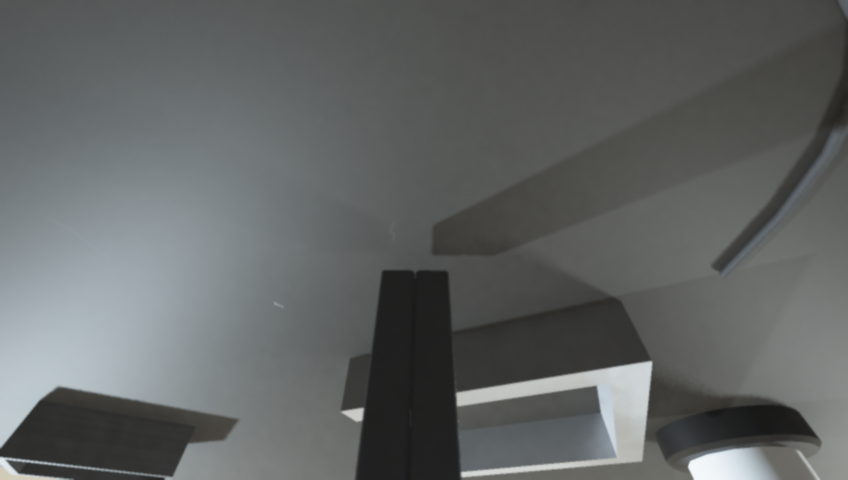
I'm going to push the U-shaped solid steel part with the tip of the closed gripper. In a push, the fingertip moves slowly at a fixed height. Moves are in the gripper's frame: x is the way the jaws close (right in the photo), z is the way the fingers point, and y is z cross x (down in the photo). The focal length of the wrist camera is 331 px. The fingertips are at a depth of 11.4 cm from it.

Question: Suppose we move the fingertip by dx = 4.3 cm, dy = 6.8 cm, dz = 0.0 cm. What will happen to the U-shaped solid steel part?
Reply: It slides along with almost no turn.

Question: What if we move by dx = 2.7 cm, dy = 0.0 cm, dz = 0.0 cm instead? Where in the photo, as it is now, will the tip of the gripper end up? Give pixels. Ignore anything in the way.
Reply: (492, 284)

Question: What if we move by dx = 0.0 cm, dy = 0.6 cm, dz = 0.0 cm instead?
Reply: (415, 293)

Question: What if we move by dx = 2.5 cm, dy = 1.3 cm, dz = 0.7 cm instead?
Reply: (480, 290)
